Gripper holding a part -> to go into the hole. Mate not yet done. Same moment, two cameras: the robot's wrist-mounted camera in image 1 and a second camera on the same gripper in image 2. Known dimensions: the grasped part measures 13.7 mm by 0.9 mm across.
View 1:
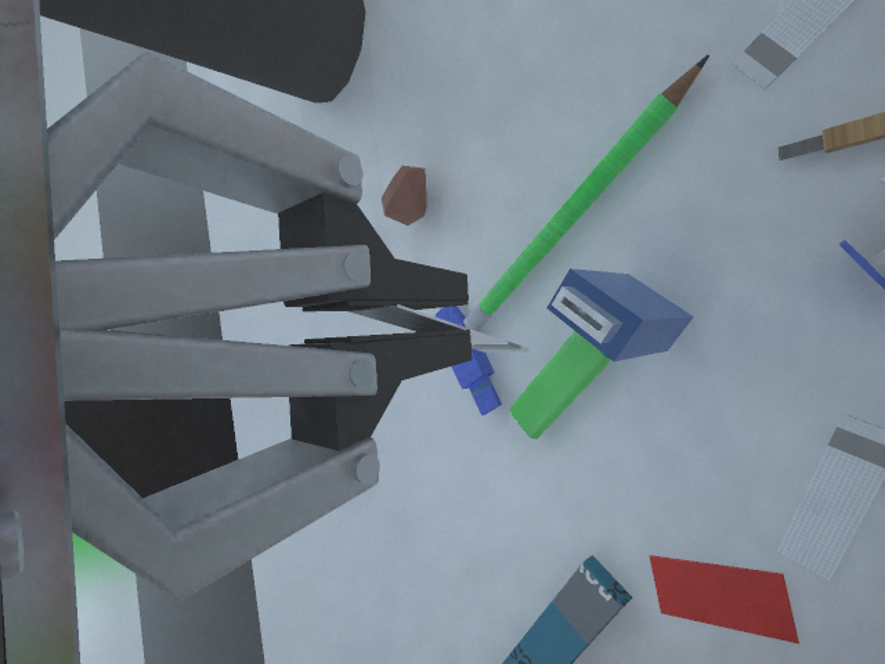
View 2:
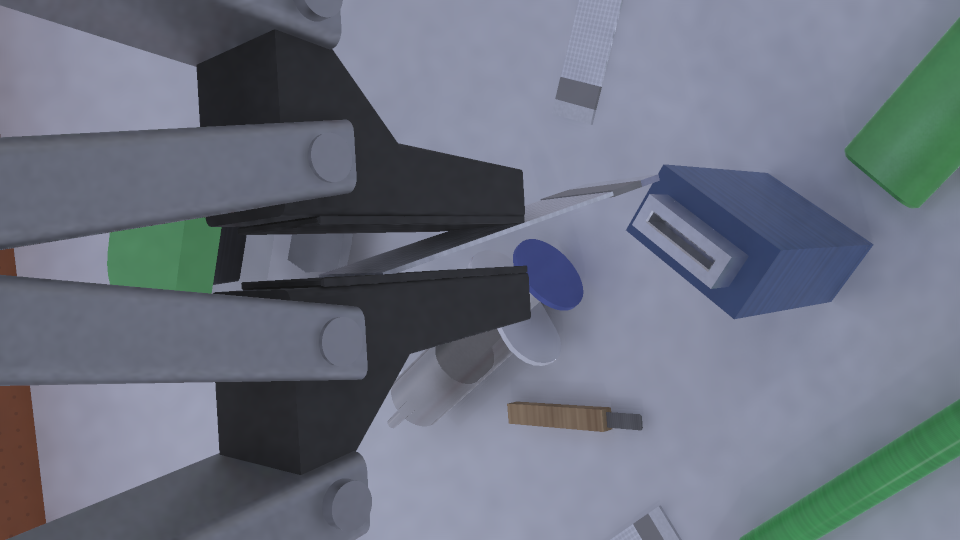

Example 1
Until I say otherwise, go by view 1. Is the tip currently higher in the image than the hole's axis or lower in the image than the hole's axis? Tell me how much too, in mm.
8.3 mm lower

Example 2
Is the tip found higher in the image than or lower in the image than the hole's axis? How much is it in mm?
8.3 mm lower

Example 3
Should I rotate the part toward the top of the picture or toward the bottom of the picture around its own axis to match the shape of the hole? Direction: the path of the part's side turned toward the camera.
down

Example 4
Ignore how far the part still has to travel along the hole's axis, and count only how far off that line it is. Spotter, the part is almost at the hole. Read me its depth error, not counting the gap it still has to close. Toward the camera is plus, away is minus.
-7.5 mm

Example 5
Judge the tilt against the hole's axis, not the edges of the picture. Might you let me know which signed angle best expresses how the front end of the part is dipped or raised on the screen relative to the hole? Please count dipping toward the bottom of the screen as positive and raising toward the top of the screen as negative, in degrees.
+13°

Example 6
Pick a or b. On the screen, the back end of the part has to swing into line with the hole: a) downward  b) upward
a

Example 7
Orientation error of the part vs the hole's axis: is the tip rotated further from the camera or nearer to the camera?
further

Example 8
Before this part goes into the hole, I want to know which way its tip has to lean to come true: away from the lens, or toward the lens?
Toward the lens

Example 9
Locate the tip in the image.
(505, 350)

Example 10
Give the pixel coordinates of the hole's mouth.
(580, 314)

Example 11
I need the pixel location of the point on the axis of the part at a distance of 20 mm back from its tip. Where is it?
(459, 335)

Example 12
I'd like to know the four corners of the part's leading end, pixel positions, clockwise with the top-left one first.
(484, 348), (529, 348), (528, 352), (483, 352)

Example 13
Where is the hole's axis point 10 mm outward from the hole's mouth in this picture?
(562, 314)

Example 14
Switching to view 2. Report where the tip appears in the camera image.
(621, 182)

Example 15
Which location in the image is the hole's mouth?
(679, 240)

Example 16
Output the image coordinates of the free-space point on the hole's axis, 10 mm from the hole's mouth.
(647, 241)

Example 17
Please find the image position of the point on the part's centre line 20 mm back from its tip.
(524, 215)

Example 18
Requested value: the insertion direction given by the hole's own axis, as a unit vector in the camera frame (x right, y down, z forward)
[0.71, -0.05, 0.71]

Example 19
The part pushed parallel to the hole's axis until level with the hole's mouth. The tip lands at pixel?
(714, 187)

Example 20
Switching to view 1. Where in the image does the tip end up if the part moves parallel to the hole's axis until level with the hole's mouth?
(560, 343)
